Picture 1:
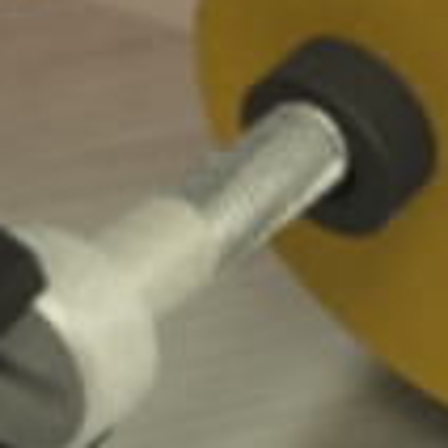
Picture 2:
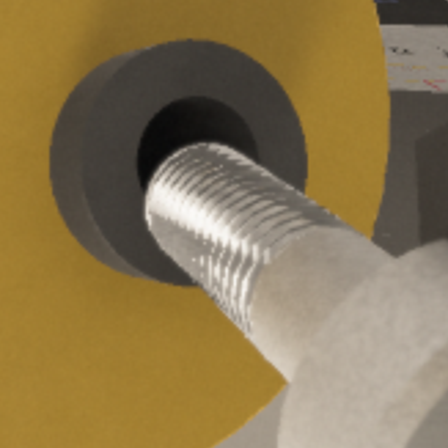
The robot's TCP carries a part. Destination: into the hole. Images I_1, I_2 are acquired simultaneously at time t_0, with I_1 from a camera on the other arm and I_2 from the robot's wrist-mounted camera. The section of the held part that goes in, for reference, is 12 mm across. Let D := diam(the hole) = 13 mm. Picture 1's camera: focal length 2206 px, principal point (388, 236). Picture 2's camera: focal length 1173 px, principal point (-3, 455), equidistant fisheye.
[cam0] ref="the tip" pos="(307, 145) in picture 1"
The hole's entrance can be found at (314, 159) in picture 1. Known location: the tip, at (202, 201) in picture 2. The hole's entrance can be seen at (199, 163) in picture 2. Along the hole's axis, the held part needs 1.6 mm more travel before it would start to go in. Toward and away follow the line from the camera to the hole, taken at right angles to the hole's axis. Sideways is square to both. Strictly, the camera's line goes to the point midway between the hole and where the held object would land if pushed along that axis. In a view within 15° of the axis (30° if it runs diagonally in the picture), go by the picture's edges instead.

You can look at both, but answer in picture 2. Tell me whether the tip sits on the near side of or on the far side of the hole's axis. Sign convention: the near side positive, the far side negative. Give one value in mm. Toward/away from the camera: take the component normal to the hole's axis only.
0.4
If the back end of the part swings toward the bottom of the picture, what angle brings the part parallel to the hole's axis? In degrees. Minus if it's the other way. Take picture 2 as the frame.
-14
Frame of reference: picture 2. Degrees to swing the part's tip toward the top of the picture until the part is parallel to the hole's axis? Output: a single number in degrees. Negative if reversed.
-14
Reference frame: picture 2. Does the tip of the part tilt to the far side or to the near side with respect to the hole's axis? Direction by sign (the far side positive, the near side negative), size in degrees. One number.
6
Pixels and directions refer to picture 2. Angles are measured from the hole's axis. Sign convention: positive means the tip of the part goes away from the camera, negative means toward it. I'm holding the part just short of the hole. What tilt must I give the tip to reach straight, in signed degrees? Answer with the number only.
-6
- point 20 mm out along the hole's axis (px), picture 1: (211, 253)
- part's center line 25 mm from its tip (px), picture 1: (190, 233)
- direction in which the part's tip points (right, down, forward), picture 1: [0.51, -0.43, 0.75]
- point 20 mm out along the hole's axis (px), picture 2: (303, 162)
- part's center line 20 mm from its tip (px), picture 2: (282, 268)
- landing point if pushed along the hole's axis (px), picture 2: (195, 201)
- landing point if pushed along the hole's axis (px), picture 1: (315, 138)
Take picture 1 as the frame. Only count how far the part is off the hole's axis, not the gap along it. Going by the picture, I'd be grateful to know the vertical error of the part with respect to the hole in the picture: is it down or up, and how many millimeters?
Up, 1.8 mm
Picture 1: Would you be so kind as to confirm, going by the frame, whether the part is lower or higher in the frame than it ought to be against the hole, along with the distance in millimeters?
Higher, 1.8 mm
